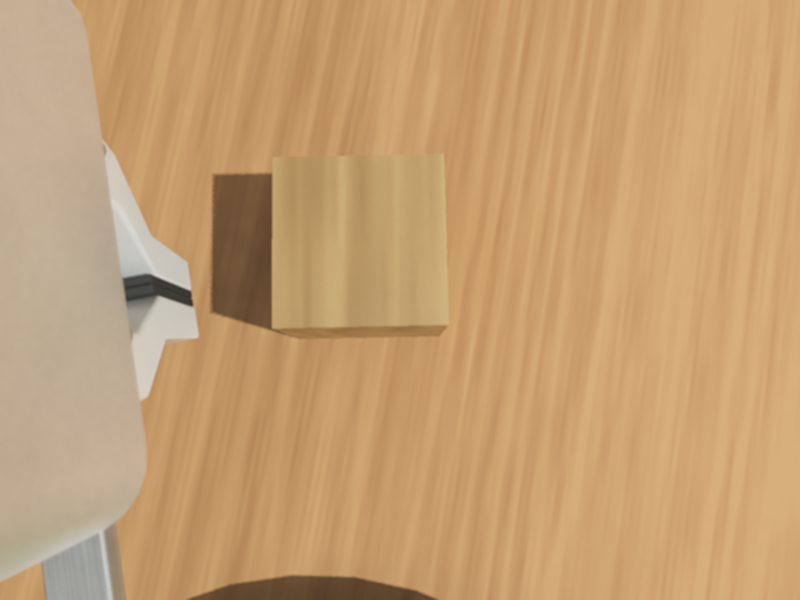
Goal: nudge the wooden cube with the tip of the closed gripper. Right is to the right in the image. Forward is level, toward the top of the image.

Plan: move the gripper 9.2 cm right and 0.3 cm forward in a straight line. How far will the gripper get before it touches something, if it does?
About 2.7 cm
